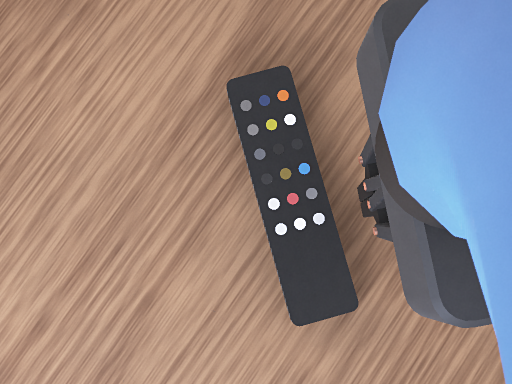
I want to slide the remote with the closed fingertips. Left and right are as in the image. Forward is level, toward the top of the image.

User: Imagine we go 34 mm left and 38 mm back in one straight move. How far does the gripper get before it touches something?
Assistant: About 22 mm
